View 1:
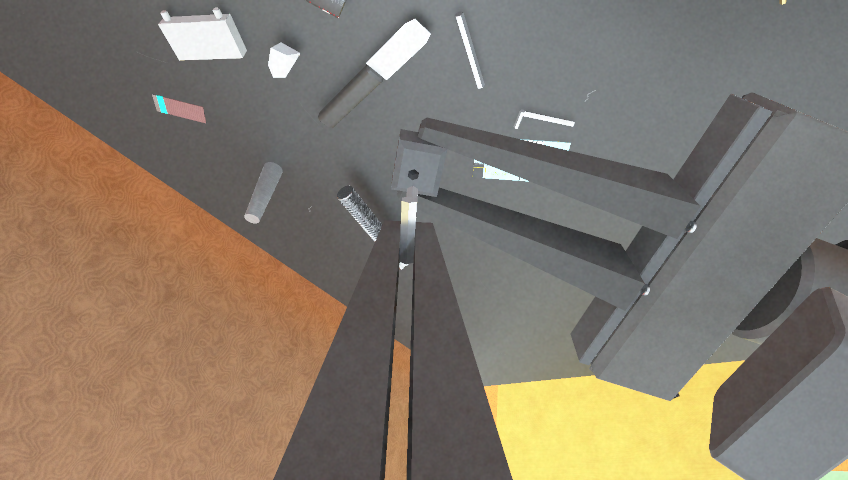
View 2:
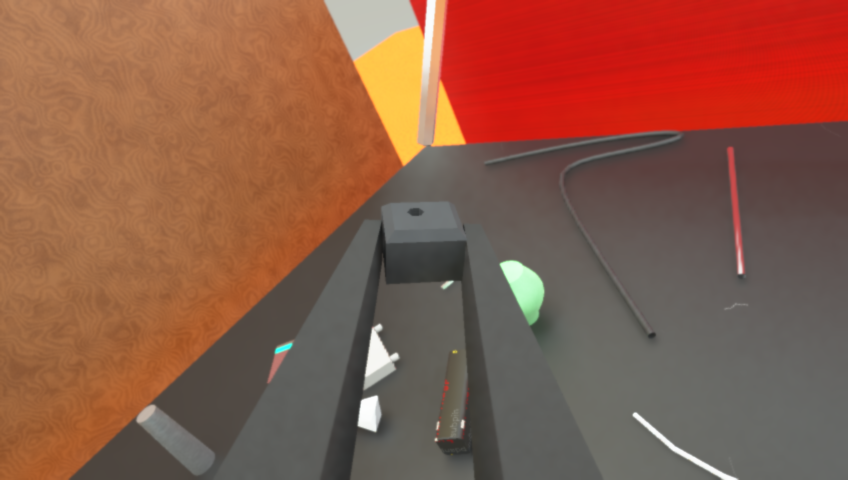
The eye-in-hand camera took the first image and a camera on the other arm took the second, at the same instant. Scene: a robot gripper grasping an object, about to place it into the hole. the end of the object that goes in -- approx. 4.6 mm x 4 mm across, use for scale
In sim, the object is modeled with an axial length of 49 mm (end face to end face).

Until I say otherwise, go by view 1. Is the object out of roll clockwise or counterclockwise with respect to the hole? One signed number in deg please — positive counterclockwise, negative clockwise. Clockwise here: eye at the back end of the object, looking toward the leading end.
+7.4
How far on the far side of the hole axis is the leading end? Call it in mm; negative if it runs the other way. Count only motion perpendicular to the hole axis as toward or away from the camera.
-1.9
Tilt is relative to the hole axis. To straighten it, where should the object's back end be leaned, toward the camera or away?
It should be leaned away from the camera.
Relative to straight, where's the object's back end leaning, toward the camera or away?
It's leaning toward the camera.
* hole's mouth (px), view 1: [413, 174]
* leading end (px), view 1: [412, 191]
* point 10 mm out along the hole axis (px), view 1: [412, 184]
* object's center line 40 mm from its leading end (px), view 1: [407, 242]
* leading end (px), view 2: [425, 143]
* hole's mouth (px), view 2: [415, 211]
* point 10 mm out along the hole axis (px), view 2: [416, 179]
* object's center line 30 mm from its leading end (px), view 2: [436, 16]
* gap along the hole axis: 20.1 mm
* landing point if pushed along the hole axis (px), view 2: [422, 211]
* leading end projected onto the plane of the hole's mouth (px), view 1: [413, 170]
